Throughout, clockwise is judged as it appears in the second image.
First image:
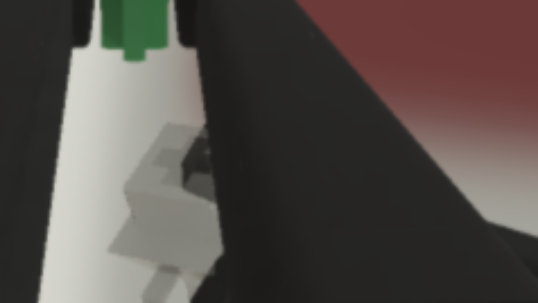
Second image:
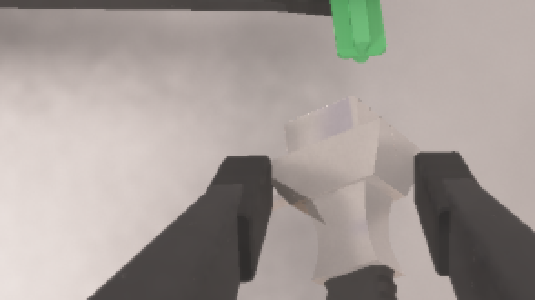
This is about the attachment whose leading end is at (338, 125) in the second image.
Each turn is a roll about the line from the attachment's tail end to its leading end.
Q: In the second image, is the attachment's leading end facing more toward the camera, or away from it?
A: Away
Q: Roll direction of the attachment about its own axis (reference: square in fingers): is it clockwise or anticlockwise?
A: Anticlockwise
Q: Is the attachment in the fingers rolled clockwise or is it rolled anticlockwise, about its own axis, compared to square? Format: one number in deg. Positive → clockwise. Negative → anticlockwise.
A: -30
